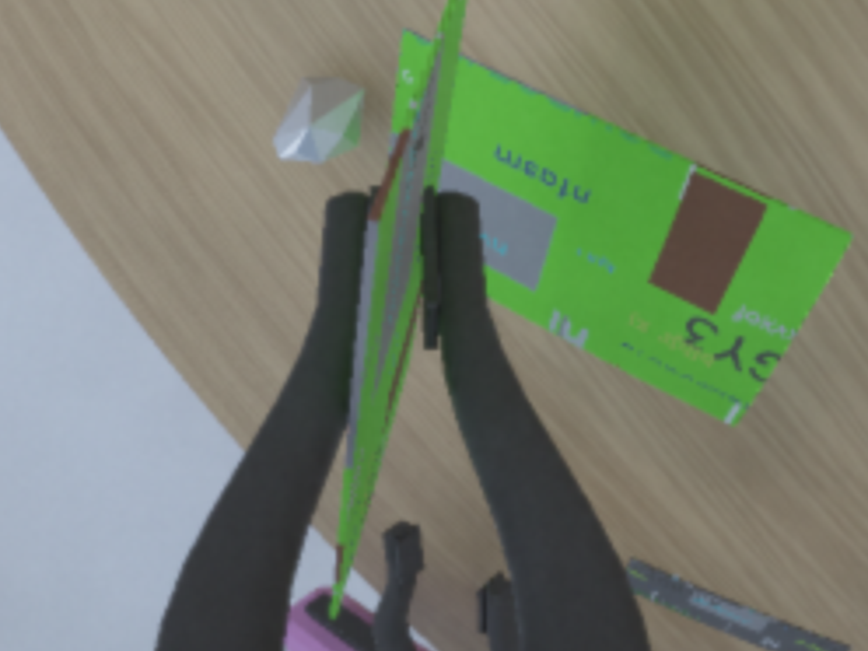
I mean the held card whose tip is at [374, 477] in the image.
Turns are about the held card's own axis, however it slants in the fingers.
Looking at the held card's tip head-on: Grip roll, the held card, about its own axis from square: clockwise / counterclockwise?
Counterclockwise

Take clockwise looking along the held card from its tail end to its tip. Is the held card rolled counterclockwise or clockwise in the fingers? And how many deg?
12.2° clockwise
